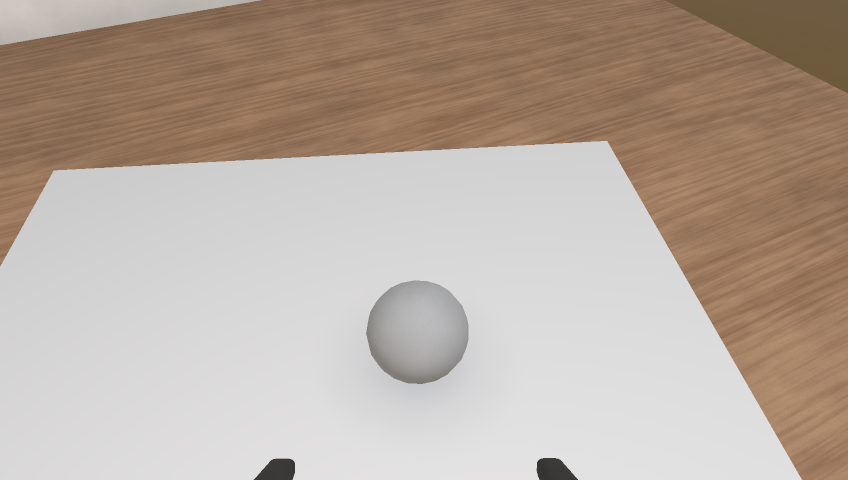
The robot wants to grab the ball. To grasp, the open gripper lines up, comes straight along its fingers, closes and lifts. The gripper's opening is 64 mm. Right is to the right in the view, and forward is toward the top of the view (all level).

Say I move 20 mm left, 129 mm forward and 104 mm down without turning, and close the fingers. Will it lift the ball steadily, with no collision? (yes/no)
no

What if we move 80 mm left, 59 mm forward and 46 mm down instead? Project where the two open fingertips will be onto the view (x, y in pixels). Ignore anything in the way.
(126, 378) and (292, 378)

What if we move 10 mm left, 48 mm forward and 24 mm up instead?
(276, 272) and (493, 273)

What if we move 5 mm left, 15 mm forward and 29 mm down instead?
(297, 468) and (500, 467)

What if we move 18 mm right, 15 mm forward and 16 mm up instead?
(365, 386) and (606, 386)

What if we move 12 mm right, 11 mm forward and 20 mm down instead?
(349, 464) and (562, 464)

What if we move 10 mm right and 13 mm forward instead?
(336, 424) and (564, 424)
